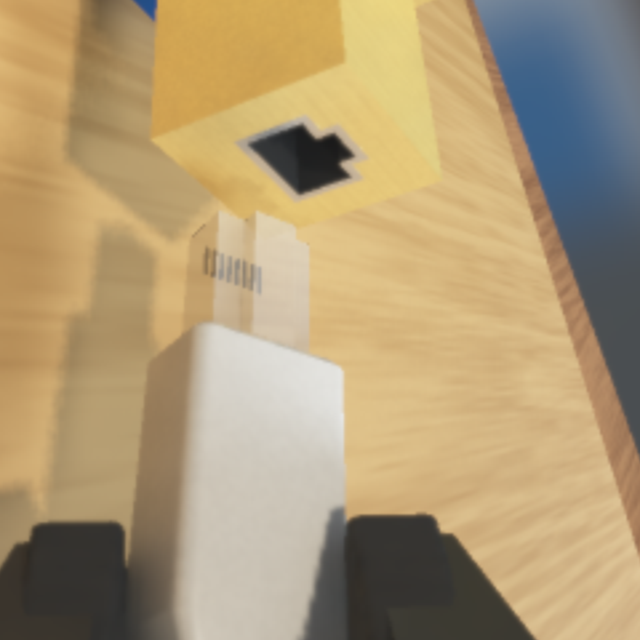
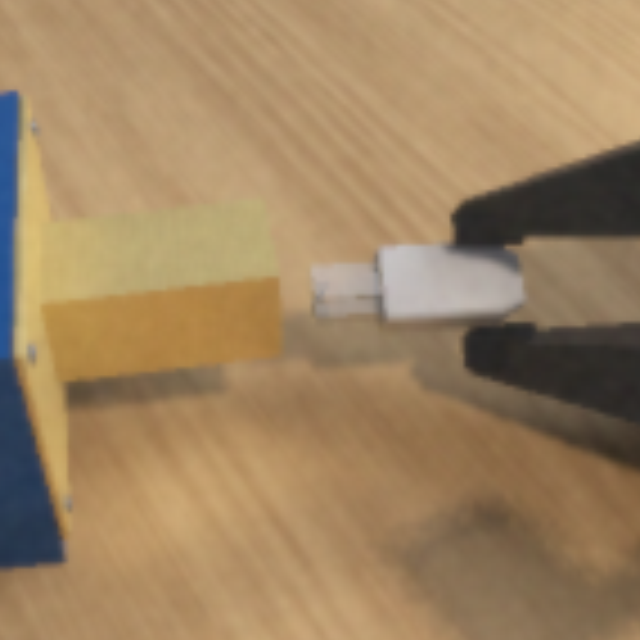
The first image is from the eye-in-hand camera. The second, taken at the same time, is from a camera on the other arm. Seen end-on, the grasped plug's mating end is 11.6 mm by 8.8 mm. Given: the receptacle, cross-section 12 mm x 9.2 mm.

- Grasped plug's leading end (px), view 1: [249, 240]
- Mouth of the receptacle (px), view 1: [300, 160]
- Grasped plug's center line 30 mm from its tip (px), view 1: [239, 510]
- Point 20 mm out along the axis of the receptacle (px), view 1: [310, 319]
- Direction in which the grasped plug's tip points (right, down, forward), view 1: [0.05, -0.76, 0.65]
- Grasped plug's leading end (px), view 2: [311, 295]
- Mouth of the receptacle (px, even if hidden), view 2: [273, 276]
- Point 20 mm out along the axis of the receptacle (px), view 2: [363, 266]
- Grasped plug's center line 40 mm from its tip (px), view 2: [486, 284]
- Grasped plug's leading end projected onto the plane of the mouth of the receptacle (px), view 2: [274, 299]
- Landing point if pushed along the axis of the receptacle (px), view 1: [247, 179]

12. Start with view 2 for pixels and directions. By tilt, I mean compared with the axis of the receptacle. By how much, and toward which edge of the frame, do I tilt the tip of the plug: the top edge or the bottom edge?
3° toward the bottom edge

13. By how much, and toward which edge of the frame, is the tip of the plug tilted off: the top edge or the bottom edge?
3° toward the top edge

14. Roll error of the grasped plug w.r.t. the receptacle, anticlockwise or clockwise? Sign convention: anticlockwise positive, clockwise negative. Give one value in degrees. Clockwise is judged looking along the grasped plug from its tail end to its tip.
+27

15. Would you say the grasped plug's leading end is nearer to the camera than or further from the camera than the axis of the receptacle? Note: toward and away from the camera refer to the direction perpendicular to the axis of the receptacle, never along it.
Further

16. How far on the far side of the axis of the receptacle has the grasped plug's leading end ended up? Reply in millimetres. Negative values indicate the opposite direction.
+5
